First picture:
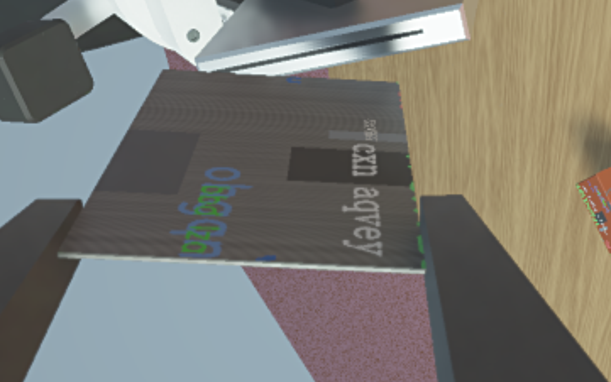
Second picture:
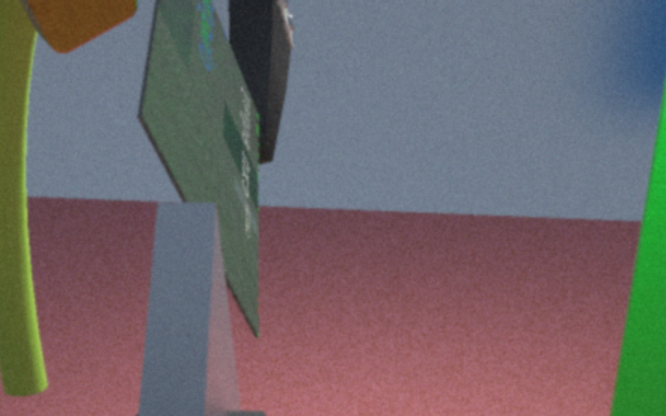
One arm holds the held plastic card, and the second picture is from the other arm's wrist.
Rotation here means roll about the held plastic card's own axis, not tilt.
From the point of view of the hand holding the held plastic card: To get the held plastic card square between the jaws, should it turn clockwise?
No
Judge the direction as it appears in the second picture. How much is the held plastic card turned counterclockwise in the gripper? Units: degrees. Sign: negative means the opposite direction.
3.8
